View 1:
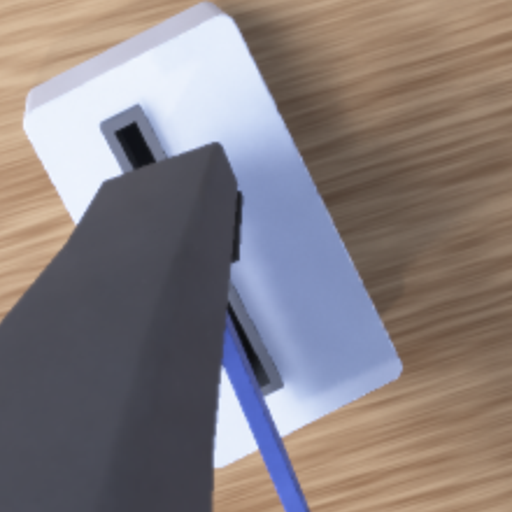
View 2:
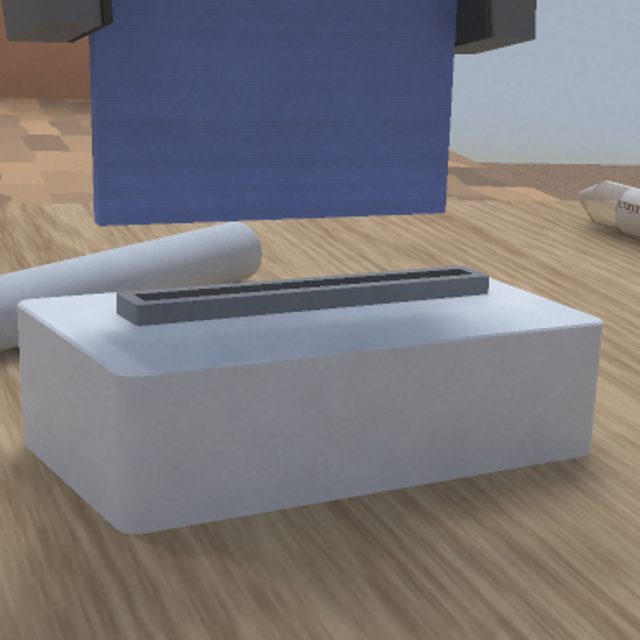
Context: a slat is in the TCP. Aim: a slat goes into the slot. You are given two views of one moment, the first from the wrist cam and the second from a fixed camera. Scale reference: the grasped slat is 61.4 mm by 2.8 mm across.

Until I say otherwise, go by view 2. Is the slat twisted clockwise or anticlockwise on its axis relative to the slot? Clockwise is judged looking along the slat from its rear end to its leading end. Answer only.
Clockwise

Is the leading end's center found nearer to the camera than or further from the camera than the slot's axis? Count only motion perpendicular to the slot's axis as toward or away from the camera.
Nearer

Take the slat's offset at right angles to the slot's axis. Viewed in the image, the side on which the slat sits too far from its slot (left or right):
Left
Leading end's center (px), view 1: [219, 311]
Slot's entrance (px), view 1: [194, 260]
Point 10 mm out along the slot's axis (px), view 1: [201, 279]
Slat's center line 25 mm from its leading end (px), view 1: [241, 371]
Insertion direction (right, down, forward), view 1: [-0.08, -0.17, 0.98]
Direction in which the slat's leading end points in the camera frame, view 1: [-0.08, -0.17, 0.98]
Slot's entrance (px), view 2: [314, 283]
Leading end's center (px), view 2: [280, 218]
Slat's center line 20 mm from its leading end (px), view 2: [282, 94]
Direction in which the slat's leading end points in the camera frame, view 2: [-0.06, 0.94, 0.35]
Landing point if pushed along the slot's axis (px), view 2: [278, 287]
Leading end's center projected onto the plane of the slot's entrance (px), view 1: [211, 288]
